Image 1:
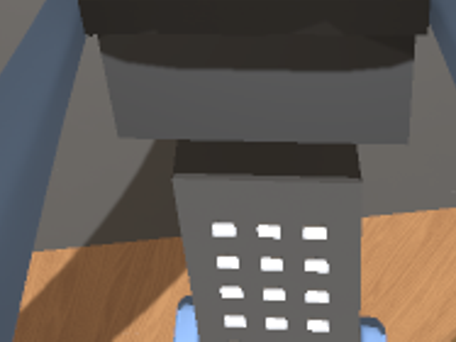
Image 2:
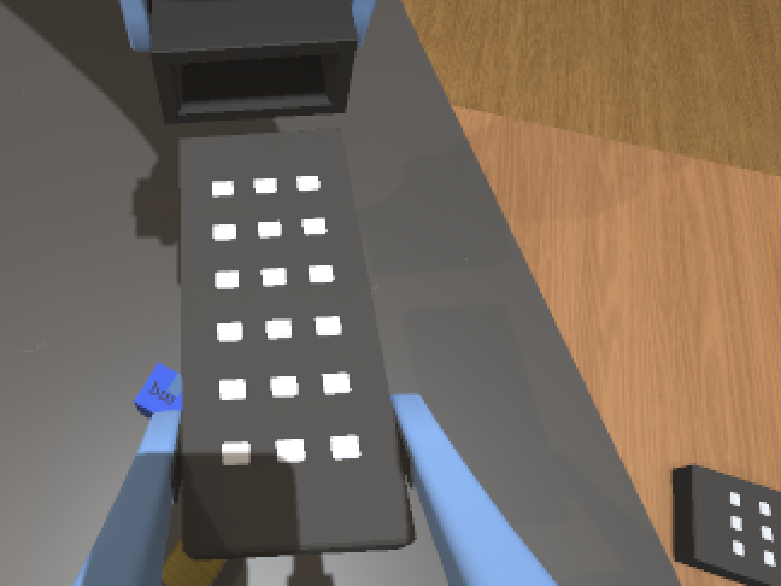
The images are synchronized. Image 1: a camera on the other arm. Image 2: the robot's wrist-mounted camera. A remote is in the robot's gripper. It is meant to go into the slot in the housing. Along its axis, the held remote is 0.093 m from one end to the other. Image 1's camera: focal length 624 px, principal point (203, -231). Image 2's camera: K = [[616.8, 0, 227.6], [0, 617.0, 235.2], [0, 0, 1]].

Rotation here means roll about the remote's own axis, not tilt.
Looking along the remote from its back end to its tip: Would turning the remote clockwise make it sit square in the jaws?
No
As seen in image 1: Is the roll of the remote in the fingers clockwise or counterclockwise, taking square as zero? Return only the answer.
Counterclockwise
